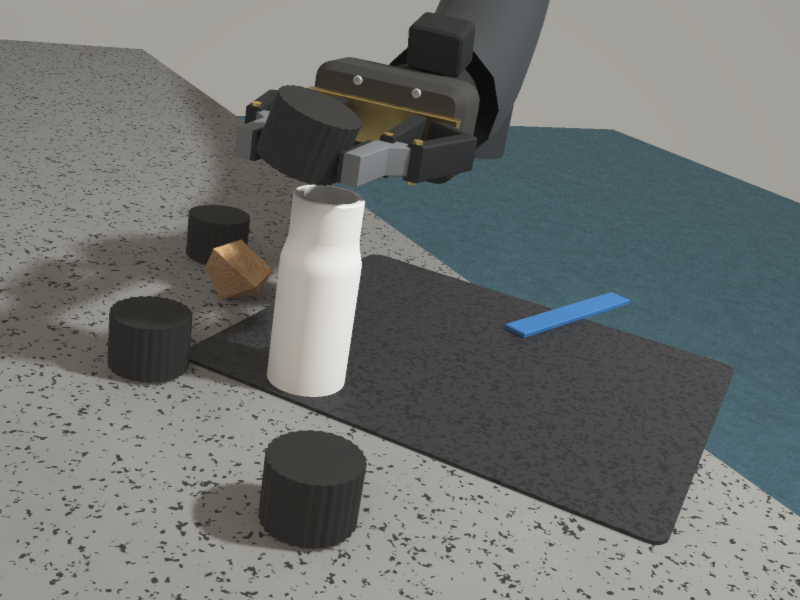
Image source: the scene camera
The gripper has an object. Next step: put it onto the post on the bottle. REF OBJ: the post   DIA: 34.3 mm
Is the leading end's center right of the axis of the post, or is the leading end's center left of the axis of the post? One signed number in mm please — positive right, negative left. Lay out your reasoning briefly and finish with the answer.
Leading end at (297, 162), post at (329, 195)
Gap along the axis ≈ 17.0 mm
Pushed straight on, it lands at (293, 198)
Its miss has a component of 35.6 px left
Scale that way ≈ 2.14 px/mm
Offset = 35.6 / 2.14 = 16.6 mm
Answer: -16.6
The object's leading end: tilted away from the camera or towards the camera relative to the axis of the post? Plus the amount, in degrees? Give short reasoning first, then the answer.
If it were straight, the object would be seen about 75° from end-on
It's seen about 69° from end-on
Its back end leans 75 - 69 = 6° towards the camera, so its leading end points away from the camera
Answer: away, 6°
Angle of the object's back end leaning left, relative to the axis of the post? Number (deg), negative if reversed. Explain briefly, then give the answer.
Leading end at (297, 162)
20 mm back along its center line: (313, 123)
If it were straight, that would be at (302, 119)
The difference has a component of 11.7 px right
At about 2.26 px/mm, that's 11.7 / 2.26 = 5.2 mm
Its back end leans asin(5.2 / 20) = 15° that way, so its leading end points left
Answer: -15
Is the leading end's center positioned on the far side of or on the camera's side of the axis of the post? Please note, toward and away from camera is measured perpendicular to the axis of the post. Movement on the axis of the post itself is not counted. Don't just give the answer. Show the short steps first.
Leading end at (297, 162), post at (329, 195)
Gap along the axis ≈ 17.0 mm
Pushed straight on, it lands at (293, 198)
Its miss has a component of 7.9 px towards the camera
Scale that way ≈ 0.62 px/mm
Offset = 7.9 / 0.62 = 12.7 mm
Answer: camera's side
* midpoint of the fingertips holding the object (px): (296, 156)
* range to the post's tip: 45.2 cm
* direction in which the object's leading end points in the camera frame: [-0.41, 0.80, 0.44]
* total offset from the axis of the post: 21.0 mm
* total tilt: 17°
